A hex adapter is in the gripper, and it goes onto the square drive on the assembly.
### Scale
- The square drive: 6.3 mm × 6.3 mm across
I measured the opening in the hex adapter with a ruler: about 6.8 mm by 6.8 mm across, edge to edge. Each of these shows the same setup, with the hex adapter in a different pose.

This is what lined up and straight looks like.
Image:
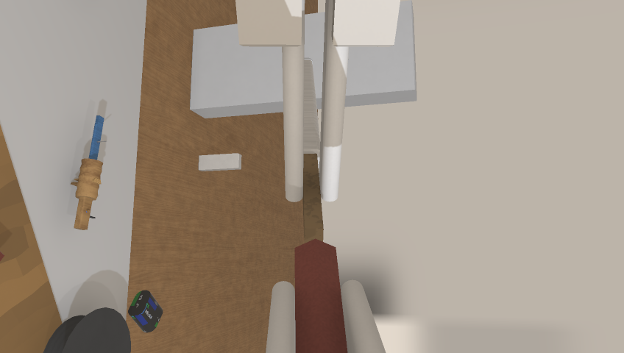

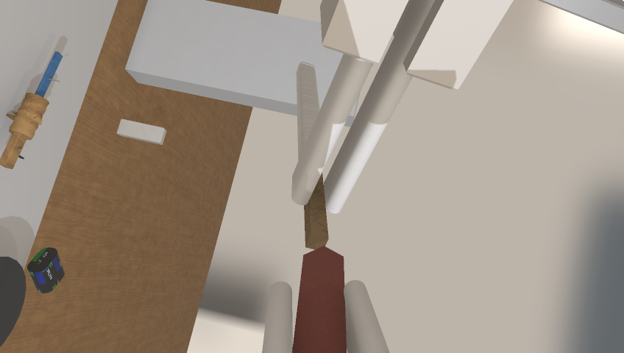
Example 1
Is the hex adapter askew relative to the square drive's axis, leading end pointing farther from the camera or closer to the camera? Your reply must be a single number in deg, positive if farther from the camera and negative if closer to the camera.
12

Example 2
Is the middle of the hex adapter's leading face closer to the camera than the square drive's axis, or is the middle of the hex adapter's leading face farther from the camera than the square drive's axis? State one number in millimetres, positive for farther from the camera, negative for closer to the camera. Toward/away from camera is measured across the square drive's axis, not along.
1

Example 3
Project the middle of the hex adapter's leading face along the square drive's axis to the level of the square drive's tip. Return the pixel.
x=321, y=245

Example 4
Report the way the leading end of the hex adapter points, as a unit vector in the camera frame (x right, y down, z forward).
[0.05, -0.39, 0.92]

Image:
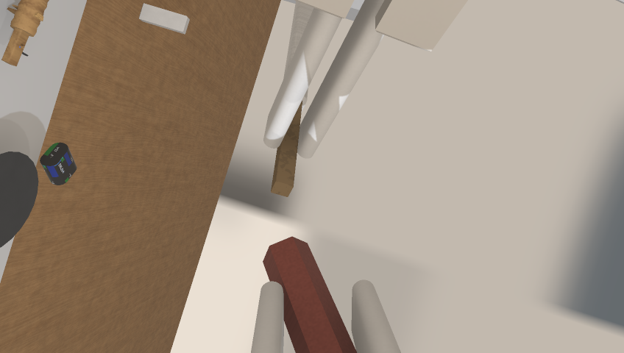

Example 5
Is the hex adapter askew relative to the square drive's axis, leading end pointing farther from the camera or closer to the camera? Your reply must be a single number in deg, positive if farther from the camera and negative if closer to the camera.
4

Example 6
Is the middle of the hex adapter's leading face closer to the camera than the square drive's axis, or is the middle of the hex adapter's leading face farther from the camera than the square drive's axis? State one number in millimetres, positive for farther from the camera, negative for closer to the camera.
1

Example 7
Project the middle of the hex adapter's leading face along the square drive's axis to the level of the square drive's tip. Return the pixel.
x=291, y=193

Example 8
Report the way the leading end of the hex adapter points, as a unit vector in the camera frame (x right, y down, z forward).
[-0.35, -0.68, 0.65]

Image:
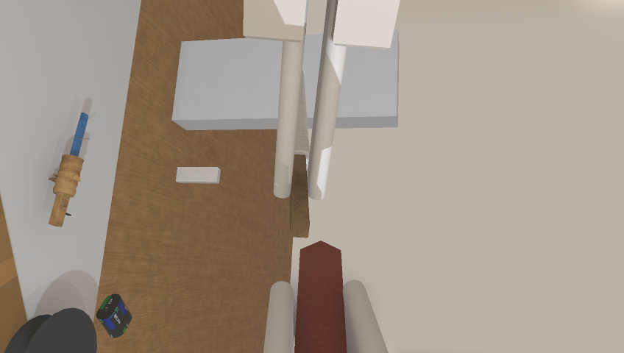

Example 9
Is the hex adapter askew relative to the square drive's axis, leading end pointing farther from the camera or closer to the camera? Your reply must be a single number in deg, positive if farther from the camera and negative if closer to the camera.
1

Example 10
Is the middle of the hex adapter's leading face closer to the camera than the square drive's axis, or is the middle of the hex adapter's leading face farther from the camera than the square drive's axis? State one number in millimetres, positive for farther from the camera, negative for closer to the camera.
1

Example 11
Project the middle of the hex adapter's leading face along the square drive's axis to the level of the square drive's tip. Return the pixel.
x=318, y=232

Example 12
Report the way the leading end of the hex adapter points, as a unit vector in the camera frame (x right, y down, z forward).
[0.02, -0.52, 0.85]

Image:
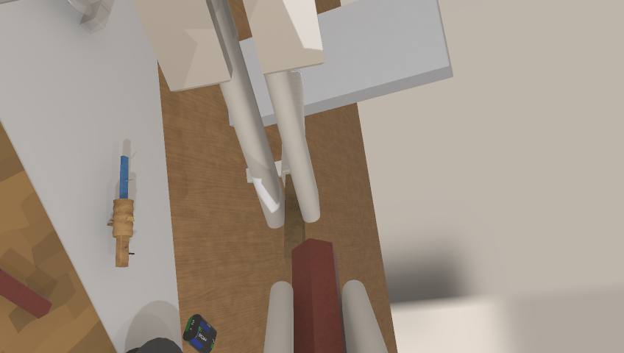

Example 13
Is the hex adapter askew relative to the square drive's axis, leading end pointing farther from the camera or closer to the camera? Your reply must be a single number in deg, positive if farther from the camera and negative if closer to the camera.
-3

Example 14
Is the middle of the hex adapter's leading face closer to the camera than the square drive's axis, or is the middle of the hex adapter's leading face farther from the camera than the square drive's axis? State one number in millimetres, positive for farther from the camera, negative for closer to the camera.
-6

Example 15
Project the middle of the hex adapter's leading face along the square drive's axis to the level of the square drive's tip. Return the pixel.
x=314, y=248

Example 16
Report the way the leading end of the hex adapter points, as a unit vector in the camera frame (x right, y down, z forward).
[-0.04, -0.61, 0.79]

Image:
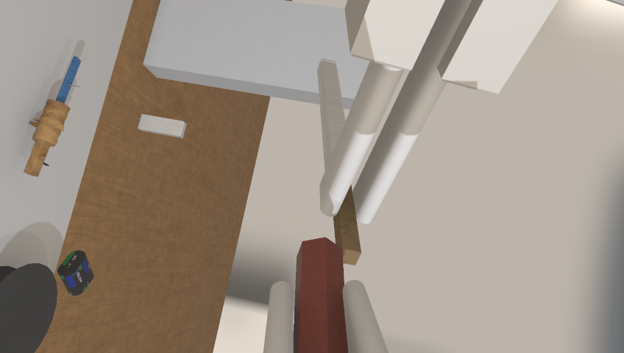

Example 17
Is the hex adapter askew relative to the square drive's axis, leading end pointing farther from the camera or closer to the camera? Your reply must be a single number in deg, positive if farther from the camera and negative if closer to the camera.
-3

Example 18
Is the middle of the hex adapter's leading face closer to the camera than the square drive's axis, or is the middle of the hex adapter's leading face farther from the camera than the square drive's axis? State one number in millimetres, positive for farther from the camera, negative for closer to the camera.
-5

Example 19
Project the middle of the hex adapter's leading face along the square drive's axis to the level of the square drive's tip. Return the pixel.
x=319, y=249

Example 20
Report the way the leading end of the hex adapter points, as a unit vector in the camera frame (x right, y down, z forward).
[0.01, -0.64, 0.77]

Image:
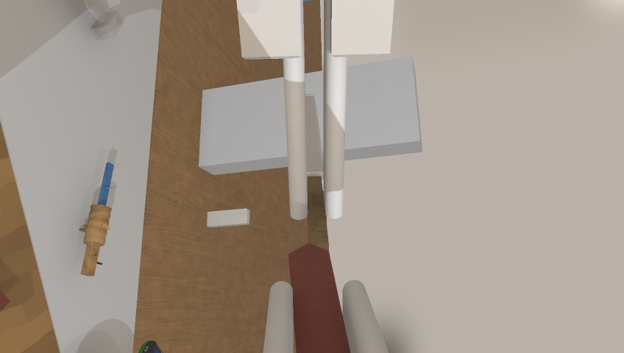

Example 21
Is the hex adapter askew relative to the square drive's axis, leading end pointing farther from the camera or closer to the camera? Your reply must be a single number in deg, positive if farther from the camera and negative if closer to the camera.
0

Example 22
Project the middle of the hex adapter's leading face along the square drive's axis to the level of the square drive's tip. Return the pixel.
x=308, y=250

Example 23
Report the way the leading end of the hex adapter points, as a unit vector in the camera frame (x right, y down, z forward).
[-0.10, -0.46, 0.88]

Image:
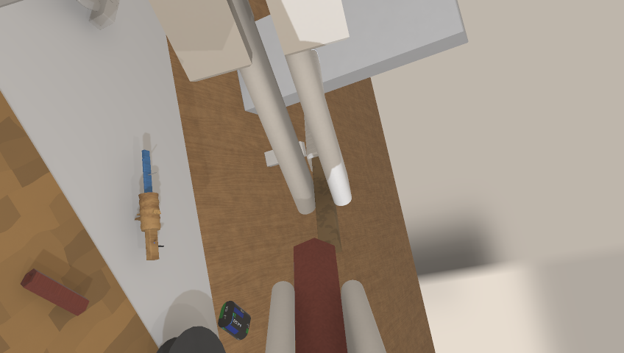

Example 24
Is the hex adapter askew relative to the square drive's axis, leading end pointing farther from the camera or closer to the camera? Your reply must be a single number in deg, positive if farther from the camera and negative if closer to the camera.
0

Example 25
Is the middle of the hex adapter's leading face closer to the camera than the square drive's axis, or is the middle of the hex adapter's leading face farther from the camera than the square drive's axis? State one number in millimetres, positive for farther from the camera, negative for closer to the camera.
1

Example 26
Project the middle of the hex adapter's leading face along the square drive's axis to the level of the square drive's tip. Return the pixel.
x=313, y=250

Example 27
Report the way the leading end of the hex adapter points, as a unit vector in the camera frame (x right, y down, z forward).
[-0.05, -0.60, 0.80]
